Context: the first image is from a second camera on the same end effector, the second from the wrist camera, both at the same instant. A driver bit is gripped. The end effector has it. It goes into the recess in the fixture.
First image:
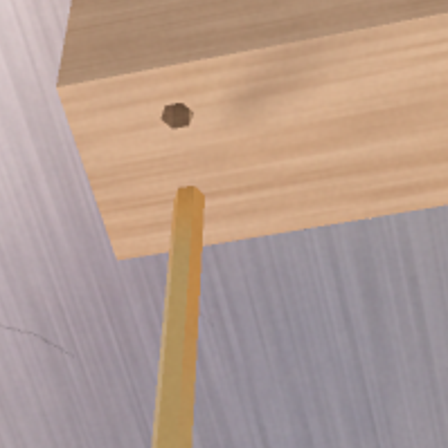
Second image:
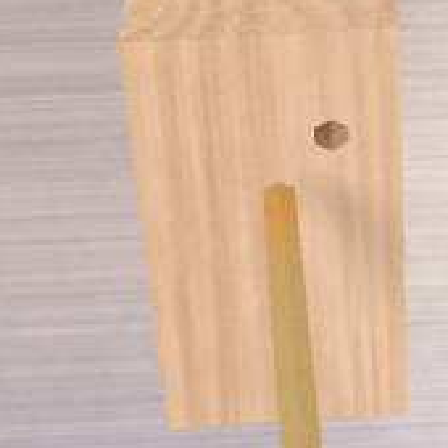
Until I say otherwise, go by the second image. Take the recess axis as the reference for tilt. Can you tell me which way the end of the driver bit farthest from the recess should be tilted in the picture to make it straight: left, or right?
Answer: Left

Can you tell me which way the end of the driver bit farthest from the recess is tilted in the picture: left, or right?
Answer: Right

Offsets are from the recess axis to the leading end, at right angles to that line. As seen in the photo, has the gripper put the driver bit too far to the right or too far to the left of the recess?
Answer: It has put it too far to the left.

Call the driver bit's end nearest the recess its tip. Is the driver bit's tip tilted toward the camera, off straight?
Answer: No.

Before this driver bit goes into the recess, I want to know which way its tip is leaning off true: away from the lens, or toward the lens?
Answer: Away from the lens
